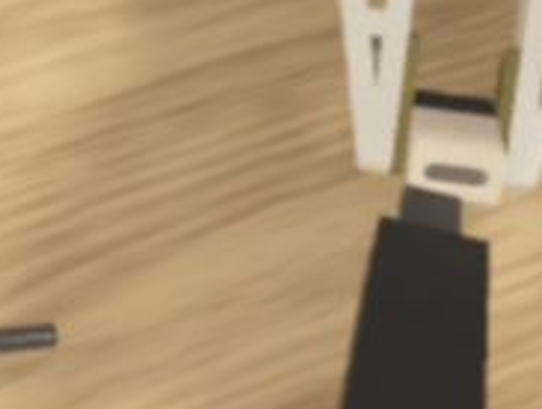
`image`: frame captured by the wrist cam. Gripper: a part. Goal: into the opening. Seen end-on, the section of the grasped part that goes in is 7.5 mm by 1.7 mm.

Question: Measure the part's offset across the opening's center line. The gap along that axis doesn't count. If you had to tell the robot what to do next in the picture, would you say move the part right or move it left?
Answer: I'd say move it right.
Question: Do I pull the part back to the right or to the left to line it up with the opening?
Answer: right
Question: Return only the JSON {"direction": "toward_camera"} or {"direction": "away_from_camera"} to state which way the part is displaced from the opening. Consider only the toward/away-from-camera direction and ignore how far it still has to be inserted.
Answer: {"direction": "toward_camera"}
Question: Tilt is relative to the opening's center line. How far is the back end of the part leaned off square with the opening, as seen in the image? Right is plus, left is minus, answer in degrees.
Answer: -5°
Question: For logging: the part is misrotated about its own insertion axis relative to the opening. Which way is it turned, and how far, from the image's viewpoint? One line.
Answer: clockwise 5 degrees
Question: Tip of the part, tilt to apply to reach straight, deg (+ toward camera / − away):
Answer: -5°
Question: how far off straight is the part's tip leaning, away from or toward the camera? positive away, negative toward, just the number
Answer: -5°
